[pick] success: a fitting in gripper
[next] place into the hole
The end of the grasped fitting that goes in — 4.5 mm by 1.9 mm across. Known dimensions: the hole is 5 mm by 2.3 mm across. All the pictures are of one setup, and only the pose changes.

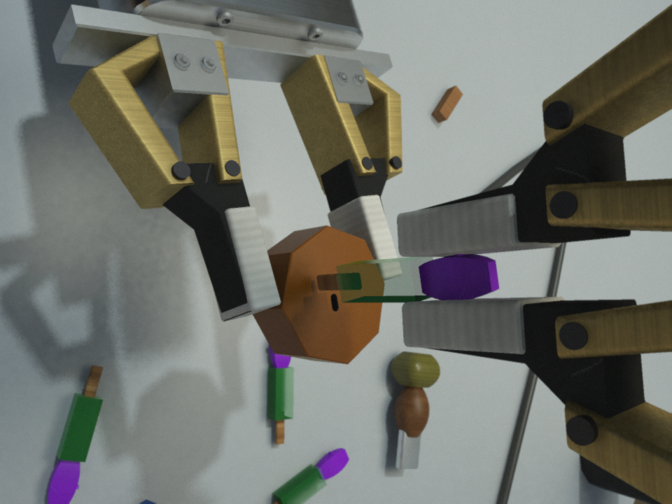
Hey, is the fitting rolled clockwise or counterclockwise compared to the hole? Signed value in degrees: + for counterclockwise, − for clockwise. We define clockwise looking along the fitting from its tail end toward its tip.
+1
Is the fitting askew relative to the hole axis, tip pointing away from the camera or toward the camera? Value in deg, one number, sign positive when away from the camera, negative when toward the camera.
-2
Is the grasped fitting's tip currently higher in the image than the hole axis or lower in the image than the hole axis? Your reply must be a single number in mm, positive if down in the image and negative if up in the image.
-5.8
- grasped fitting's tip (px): (319, 282)
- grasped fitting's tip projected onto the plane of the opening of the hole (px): (313, 283)

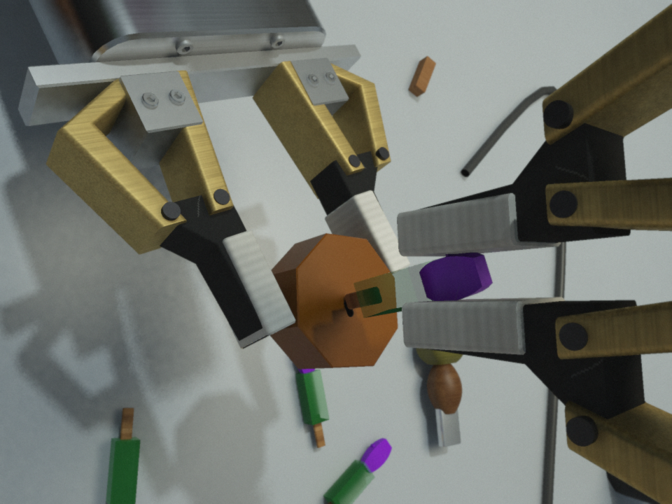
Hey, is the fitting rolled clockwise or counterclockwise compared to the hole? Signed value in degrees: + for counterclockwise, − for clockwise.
-7
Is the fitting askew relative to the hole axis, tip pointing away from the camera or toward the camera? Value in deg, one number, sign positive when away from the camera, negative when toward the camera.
+10
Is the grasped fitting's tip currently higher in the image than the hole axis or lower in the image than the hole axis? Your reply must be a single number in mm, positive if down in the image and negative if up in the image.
-1.9
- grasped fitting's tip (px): (348, 301)
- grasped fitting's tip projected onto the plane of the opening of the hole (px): (346, 302)

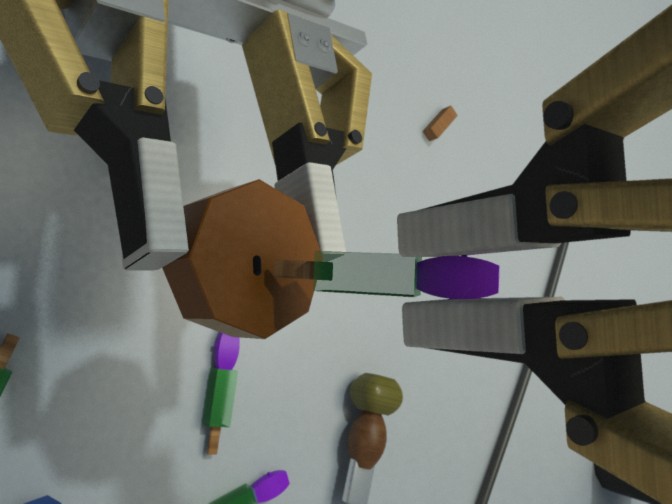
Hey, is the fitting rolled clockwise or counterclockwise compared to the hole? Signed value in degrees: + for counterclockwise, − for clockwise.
0
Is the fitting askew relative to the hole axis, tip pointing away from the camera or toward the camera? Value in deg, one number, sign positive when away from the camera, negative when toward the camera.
-29
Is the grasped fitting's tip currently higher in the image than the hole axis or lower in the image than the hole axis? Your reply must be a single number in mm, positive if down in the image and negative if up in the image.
+1.3
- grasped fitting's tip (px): (275, 268)
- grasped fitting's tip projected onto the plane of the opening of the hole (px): (266, 269)

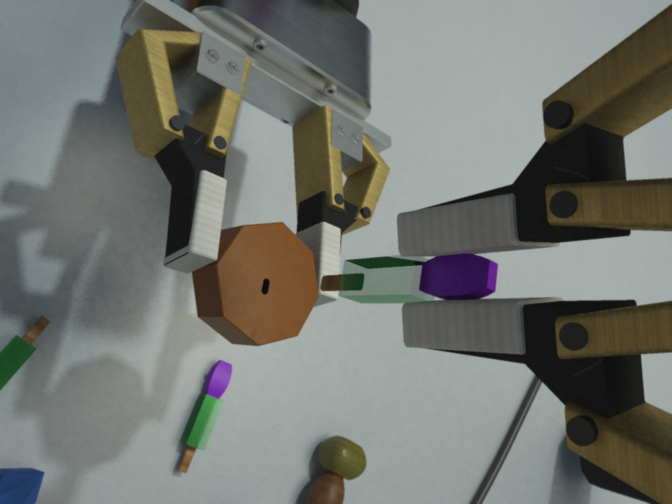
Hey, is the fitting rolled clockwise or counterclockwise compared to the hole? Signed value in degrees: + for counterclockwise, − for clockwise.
0
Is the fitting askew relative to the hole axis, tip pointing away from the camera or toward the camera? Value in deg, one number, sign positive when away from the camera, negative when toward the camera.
0
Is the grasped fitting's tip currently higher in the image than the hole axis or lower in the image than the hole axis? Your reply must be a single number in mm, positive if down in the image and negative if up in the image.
+0.1
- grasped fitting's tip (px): (323, 283)
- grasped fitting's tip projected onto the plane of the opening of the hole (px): (265, 286)

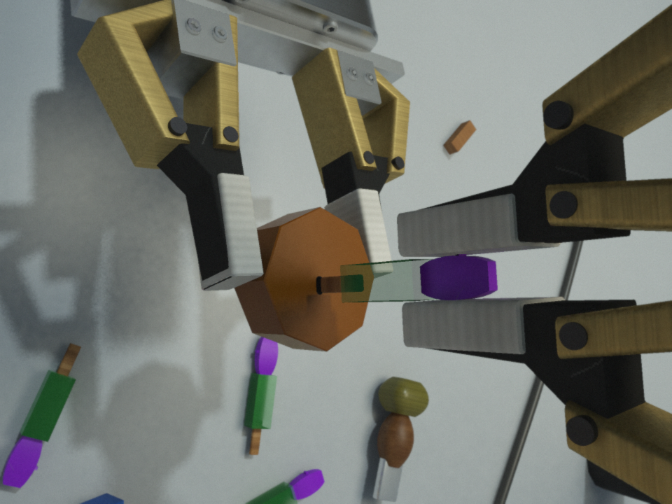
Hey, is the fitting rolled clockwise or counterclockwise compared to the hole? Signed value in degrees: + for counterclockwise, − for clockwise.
0
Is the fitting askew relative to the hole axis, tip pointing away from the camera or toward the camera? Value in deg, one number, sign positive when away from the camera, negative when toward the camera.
0
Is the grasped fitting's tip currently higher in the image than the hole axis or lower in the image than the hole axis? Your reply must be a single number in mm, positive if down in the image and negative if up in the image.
0.0
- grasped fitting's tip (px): (323, 285)
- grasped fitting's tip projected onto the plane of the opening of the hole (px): (319, 285)

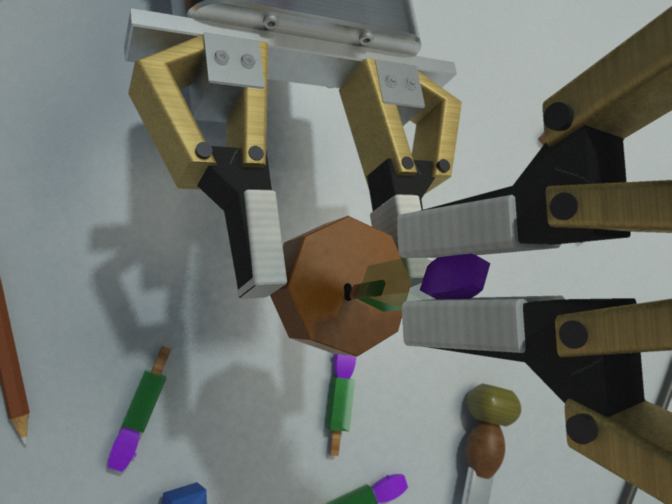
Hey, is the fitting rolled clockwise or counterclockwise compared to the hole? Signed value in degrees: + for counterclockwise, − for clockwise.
-27
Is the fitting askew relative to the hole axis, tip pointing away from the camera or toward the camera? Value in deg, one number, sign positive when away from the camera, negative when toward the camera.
0
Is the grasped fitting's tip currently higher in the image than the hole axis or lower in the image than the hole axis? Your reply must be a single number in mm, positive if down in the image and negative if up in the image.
+0.1
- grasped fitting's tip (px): (353, 291)
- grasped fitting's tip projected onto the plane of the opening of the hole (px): (351, 292)

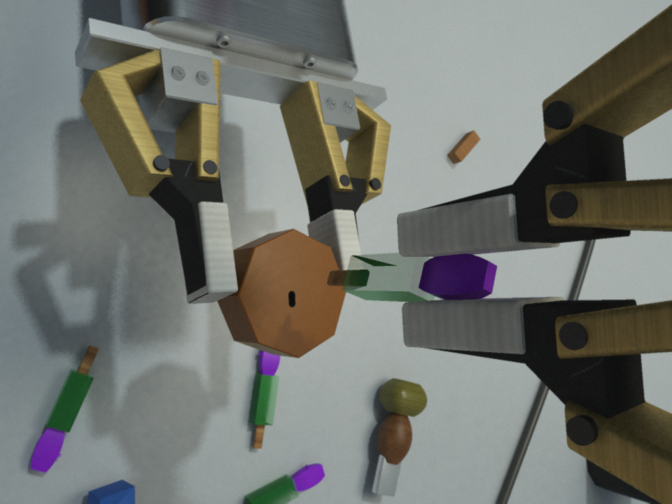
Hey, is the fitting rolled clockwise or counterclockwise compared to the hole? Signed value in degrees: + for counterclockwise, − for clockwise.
-20
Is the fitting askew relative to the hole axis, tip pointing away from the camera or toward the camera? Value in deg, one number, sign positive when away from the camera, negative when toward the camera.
-1
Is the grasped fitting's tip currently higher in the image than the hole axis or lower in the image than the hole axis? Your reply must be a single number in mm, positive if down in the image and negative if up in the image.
-5.8
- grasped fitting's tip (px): (330, 278)
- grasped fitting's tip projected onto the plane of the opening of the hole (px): (287, 281)

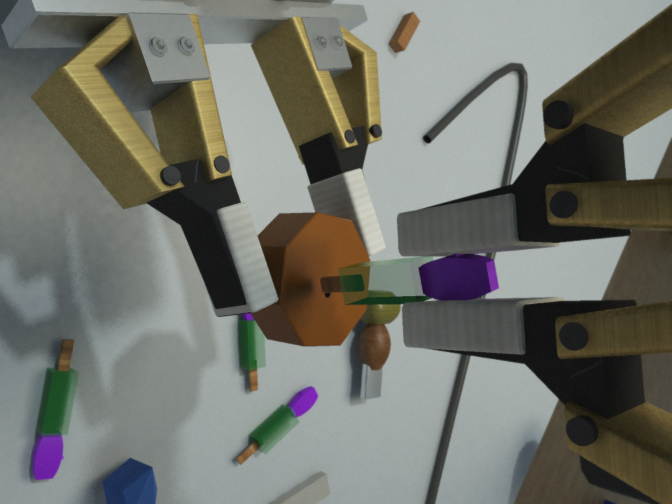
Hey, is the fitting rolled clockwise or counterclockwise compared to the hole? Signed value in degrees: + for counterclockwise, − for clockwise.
-6
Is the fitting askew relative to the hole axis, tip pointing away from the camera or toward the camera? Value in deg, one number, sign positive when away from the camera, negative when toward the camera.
+8
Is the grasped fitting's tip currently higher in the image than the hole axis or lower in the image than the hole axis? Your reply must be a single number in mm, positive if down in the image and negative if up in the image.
-1.1
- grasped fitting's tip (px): (323, 284)
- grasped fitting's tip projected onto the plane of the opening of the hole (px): (314, 284)
